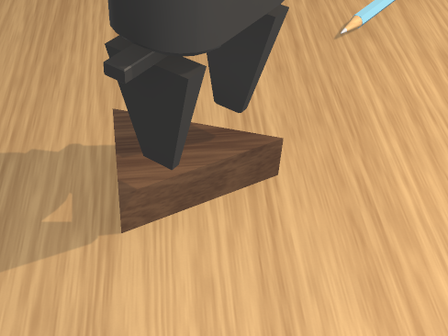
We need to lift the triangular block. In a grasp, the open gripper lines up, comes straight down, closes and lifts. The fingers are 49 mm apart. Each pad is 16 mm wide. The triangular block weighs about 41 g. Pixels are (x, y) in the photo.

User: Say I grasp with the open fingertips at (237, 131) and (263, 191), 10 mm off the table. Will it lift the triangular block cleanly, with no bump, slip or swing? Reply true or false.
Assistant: true
